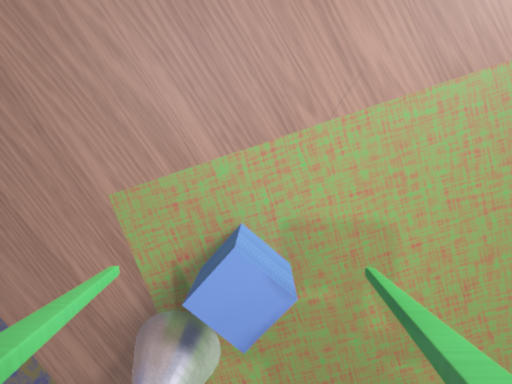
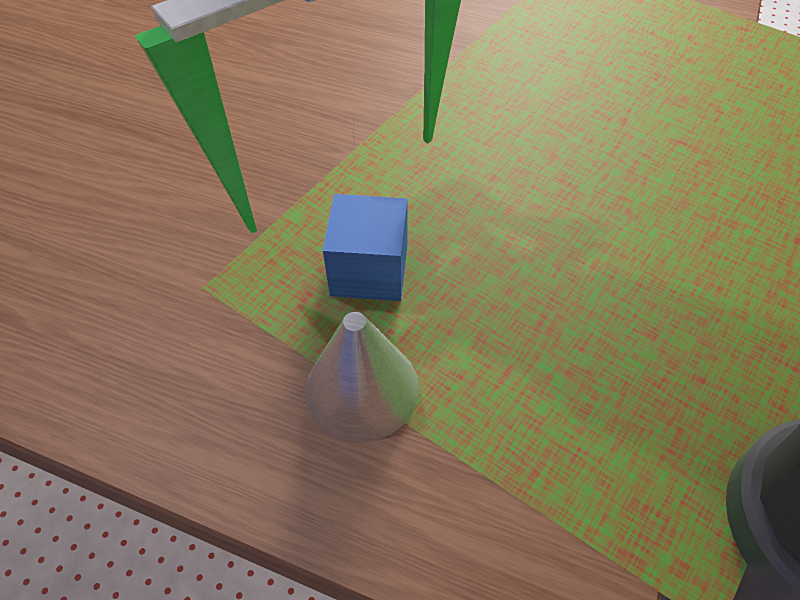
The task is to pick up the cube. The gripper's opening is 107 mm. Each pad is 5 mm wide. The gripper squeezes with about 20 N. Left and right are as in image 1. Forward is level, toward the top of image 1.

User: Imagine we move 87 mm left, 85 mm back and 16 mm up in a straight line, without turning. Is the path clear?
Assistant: Yes
